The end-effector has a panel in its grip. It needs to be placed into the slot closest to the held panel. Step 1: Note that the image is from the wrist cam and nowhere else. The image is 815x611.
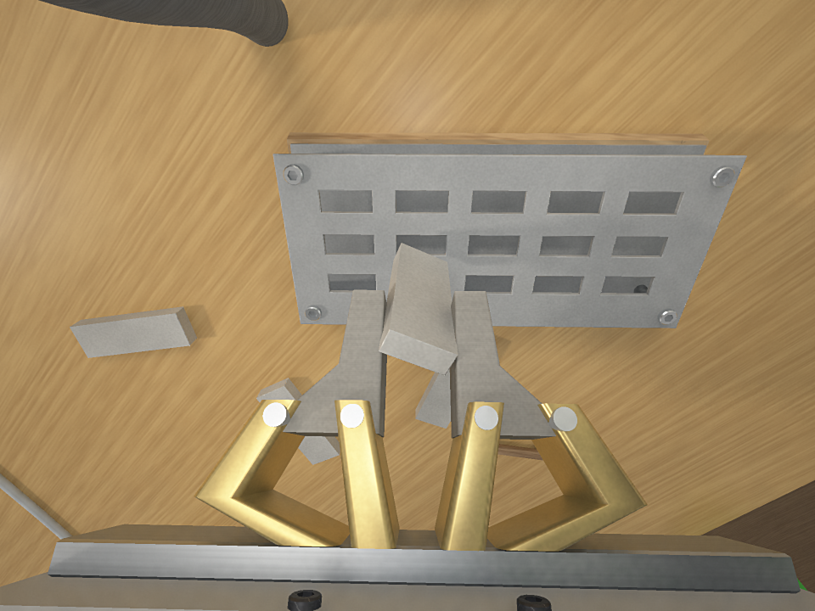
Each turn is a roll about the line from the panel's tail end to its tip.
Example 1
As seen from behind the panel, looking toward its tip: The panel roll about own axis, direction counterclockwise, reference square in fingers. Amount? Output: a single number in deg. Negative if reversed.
-23

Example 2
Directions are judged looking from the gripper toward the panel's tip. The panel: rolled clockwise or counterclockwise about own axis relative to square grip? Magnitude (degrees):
clockwise, 23°

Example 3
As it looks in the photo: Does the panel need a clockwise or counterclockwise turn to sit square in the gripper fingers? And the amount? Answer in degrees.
counterclockwise, 23°

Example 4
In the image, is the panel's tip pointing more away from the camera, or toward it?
away
